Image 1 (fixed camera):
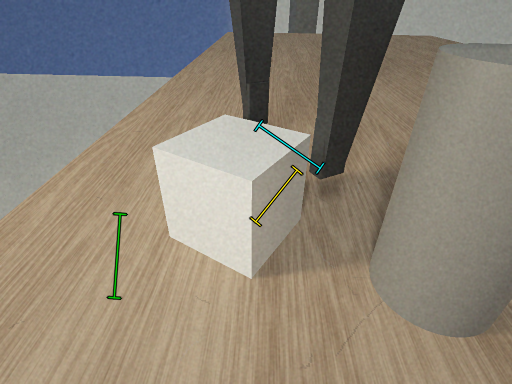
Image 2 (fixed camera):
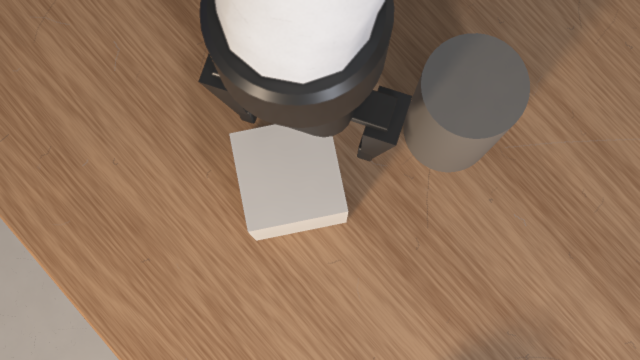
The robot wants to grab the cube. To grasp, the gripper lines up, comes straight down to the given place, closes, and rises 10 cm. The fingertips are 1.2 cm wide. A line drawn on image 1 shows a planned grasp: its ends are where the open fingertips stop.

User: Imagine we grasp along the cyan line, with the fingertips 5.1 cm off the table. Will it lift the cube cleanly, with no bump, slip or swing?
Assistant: No.
